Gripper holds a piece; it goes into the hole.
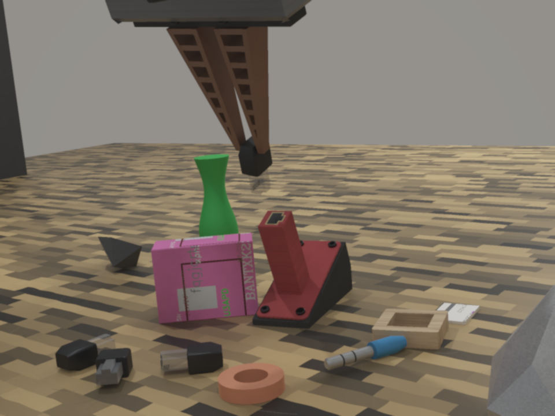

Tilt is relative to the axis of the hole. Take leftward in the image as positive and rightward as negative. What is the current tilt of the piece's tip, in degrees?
5°

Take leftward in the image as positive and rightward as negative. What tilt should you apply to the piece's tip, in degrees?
-5°

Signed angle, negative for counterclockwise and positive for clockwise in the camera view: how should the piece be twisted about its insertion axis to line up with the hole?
-13°

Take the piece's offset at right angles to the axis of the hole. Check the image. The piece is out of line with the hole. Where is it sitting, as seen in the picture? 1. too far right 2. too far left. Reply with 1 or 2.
2

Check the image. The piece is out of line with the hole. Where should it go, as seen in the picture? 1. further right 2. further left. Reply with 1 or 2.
1

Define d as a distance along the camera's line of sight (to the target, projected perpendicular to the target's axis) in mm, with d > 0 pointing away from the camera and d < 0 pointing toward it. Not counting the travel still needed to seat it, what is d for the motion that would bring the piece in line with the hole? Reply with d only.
-4
